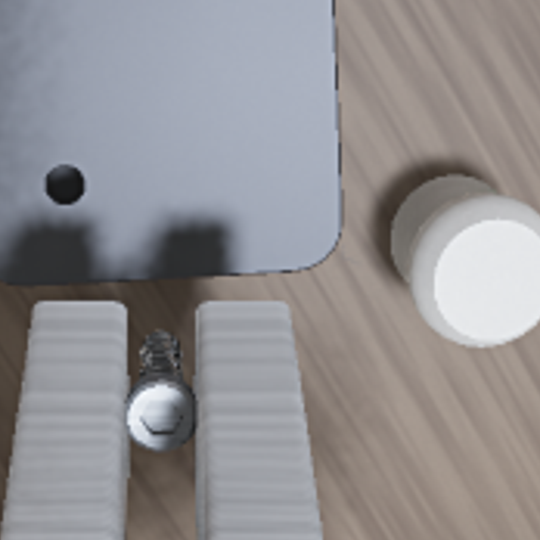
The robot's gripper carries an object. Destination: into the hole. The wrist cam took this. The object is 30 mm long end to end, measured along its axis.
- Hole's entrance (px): [65, 185]
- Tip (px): [161, 349]
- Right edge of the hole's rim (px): [85, 185]
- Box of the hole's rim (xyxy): [44, 164, 85, 205]
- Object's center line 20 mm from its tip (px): [161, 391]
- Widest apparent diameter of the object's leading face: 38 px
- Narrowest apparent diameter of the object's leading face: 37 px
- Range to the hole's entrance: 16.6 cm
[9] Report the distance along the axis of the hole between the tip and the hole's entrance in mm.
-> Hard to tell from nearly end-on: probably 3 to 21 mm. A look from the side would help.
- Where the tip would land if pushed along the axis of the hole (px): [161, 331]
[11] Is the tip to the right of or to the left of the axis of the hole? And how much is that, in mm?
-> 12.4 mm right
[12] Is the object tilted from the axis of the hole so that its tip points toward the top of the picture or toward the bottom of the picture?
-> Down
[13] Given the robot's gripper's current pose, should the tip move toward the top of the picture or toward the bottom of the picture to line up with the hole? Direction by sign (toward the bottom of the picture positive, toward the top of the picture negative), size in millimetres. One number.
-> -19.7
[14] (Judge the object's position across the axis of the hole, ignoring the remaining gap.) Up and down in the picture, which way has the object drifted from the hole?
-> Down
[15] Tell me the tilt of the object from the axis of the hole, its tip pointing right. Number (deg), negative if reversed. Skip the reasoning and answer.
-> 0
